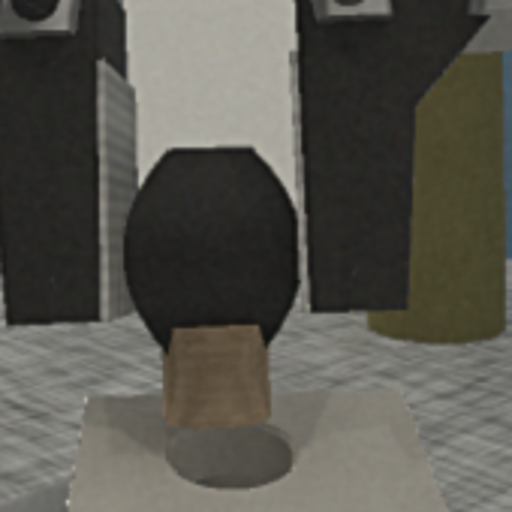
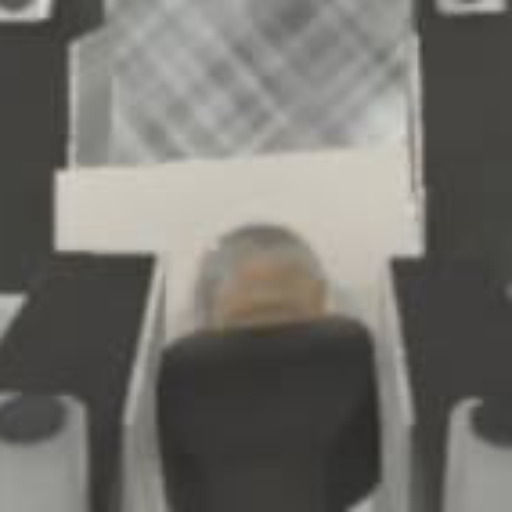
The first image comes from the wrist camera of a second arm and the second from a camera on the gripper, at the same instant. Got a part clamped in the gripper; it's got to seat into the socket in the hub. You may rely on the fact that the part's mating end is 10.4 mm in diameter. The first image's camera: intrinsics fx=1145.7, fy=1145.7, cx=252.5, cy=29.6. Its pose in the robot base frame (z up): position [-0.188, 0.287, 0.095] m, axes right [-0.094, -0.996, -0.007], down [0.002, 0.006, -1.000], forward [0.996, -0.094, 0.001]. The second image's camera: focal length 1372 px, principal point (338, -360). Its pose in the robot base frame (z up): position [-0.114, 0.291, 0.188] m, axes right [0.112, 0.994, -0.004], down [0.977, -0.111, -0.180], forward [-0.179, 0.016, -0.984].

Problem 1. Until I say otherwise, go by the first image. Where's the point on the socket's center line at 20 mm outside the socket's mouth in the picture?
(233, 252)

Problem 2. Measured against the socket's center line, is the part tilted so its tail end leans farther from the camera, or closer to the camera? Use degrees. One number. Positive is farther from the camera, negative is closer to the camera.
21

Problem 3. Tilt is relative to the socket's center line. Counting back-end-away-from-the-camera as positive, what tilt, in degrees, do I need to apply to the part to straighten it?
-21 degrees

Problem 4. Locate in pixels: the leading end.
(217, 420)

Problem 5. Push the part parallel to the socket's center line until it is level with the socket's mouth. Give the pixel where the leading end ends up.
(217, 446)

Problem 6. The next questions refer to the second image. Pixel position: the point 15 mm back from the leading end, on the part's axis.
(269, 406)

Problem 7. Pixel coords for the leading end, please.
(272, 310)

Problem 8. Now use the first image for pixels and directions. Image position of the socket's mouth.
(232, 451)

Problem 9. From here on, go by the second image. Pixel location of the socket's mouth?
(258, 295)

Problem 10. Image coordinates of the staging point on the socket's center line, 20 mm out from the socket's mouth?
(238, 321)

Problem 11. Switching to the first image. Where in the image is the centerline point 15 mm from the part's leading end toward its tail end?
(212, 260)

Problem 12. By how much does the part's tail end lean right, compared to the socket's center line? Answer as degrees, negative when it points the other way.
-3

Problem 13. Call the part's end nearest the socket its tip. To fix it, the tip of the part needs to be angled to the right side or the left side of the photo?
It needs to be angled to the left side.

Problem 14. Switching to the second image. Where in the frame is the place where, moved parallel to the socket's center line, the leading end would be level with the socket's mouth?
(274, 307)

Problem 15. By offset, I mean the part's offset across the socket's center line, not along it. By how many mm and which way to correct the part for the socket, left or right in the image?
1.4 mm left
